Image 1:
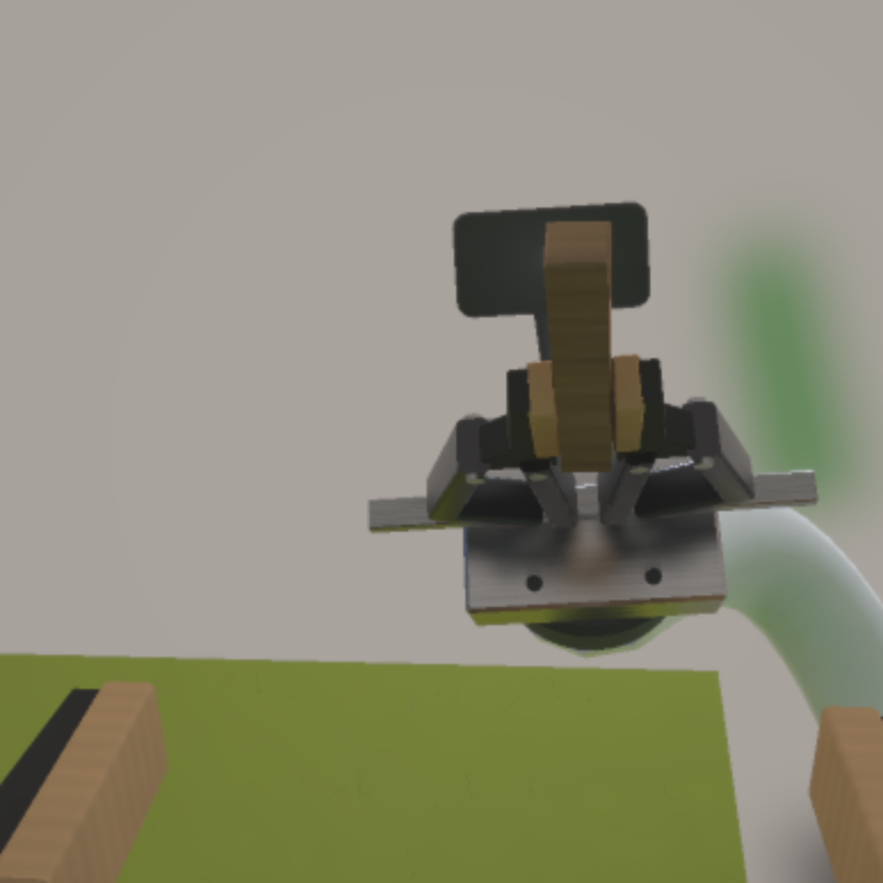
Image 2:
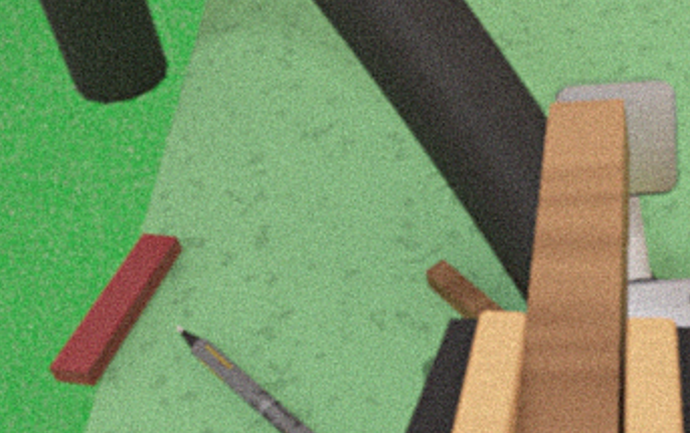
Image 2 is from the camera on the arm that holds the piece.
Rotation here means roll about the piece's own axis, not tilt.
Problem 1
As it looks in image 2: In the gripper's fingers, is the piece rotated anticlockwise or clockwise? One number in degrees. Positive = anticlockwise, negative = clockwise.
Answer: 6

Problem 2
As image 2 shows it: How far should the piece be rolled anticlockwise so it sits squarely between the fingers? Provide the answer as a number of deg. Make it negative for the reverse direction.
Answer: -6

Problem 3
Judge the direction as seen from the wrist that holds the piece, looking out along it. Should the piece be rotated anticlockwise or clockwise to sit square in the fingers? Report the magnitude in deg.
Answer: 6° clockwise
